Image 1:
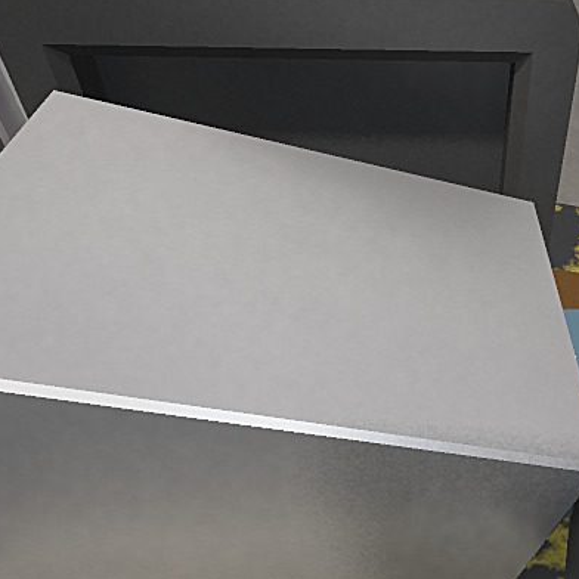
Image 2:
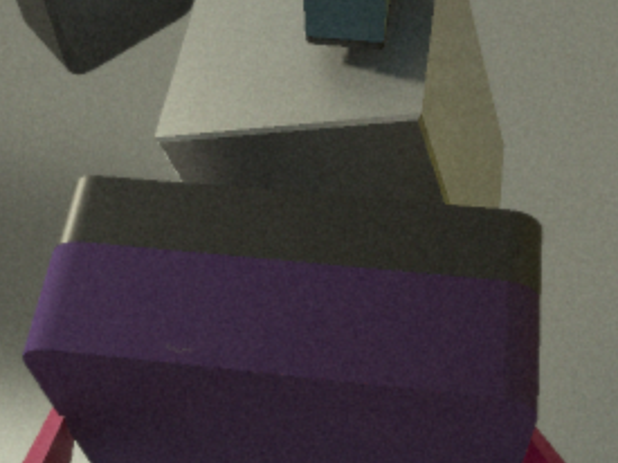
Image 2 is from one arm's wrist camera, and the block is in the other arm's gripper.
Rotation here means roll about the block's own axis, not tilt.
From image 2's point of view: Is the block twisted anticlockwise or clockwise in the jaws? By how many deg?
anticlockwise, 15°
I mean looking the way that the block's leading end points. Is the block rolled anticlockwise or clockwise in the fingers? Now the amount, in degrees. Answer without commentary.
clockwise, 15°
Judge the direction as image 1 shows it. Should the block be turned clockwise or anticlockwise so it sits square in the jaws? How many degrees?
anticlockwise, 15°
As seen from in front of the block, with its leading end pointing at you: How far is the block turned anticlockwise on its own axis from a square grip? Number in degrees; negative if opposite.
15
